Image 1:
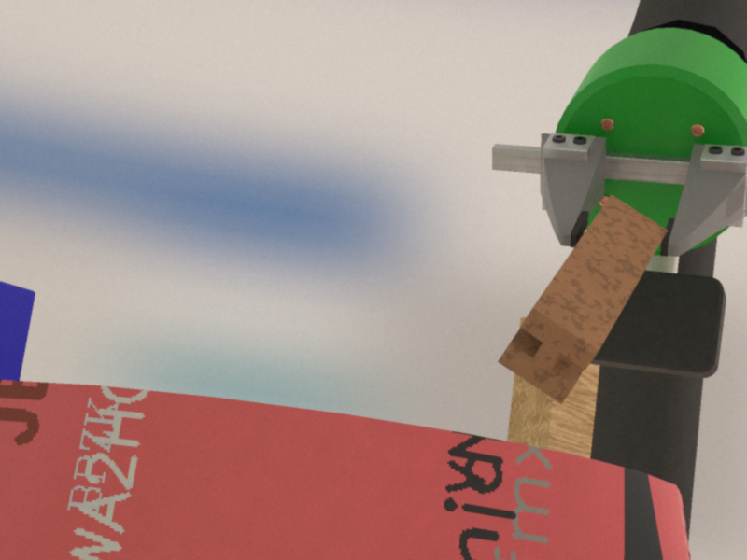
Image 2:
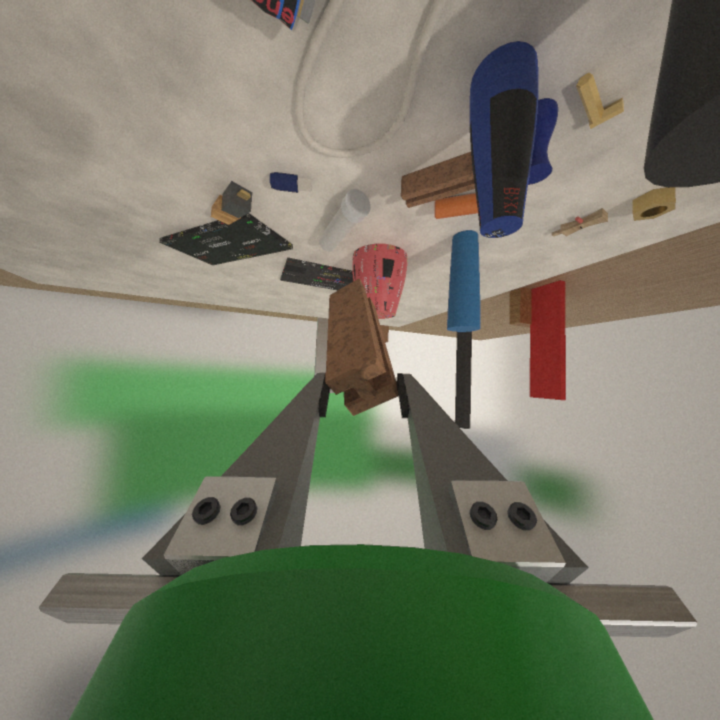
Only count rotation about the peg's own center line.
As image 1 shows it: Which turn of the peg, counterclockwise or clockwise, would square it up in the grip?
Counterclockwise
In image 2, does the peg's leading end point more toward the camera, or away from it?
Away
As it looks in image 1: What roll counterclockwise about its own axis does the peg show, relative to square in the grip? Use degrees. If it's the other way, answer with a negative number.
-28
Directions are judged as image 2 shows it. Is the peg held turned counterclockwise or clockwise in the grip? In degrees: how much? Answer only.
Counterclockwise, 28°
